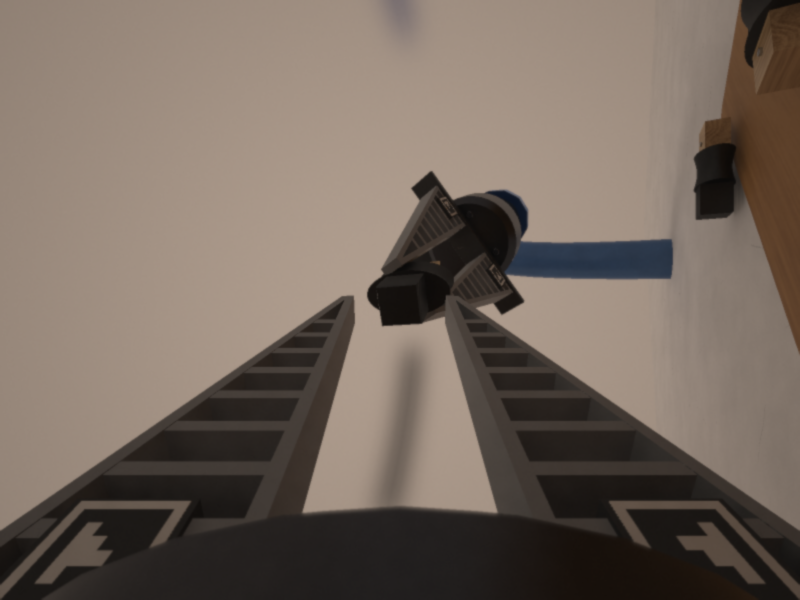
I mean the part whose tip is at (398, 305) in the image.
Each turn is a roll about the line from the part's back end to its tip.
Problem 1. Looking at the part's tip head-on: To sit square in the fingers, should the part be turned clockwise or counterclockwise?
counterclockwise
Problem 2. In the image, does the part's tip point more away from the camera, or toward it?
toward
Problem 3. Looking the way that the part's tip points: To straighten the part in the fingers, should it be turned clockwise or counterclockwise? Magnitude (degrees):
clockwise, 30°
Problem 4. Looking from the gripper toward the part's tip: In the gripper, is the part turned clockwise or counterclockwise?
counterclockwise
